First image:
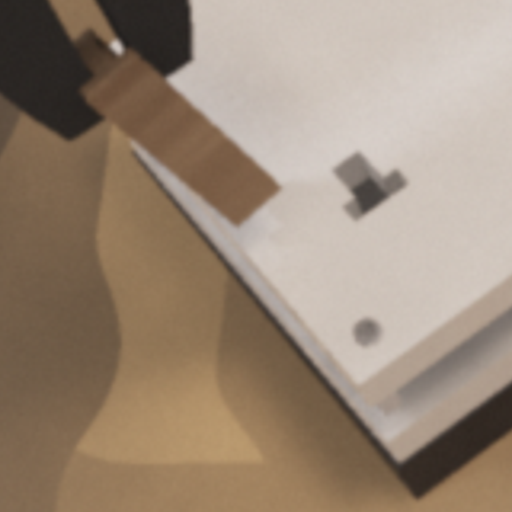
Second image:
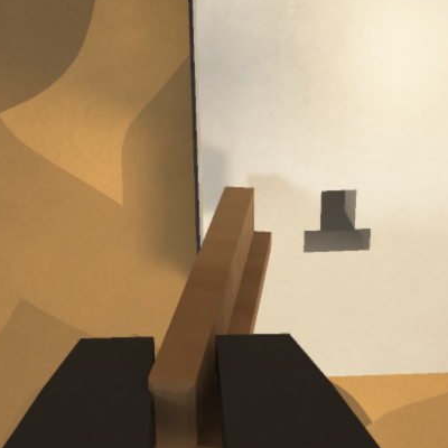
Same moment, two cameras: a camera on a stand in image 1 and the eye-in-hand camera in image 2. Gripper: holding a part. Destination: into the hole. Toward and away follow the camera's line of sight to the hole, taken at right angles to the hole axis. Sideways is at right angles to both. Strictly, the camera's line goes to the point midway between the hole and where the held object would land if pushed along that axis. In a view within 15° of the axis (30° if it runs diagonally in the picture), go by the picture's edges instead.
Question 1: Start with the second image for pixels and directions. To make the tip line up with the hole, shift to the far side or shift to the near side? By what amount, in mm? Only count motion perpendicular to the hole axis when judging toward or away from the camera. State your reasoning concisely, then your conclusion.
The second image: tip at [240, 215], hole at [337, 221]
The first image: tip at [245, 190], hole at [363, 181]
Let g be the gap along the axis, d the offset away from the second image's camera, and s the offset to the right in the second image
s ≈ -11.9 mm
In the second image it looks -6.1 mm out along the axis: 0.45 g + 0.89 d + 0.11 s = -6.1
In the first image it looks 5.0 mm out along the axis: 0.57 g - 0.68 d + 0.45 s = 5.0
Solving: g = 7.3 mm, d = -9.1 mm
So: 9.1 mm to the far side

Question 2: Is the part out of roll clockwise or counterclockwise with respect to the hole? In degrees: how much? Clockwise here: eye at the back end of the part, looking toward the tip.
1° clockwise

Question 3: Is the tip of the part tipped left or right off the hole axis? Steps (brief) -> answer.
Tip at [240, 215]
30 mm back along its center line: [198, 345]
If it were straight, that would be at [267, 344]
The difference has a component of 65.4 px left
At about 10.76 px/mm, that's 65.4 / 10.76 = 6.1 mm
Its back end leans asin(6.1 / 30) = 12° that way, so its tip points right
So: Right

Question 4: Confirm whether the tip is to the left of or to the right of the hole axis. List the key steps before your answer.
Tip at [240, 215], hole at [337, 221]
Gap along the axis ≈ 7.3 mm
Pushed straight in, it lands at [235, 194]
Its miss has a component of 86.3 px left
Scale that way ≈ 7.26 px/mm
Offset = 86.3 / 7.26 = 11.9 mm
So: Left
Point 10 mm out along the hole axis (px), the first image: [345, 141]
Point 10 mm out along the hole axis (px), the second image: [353, 253]
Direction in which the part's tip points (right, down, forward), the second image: [0.22, -0.36, 0.91]
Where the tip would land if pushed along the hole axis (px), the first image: [260, 218]
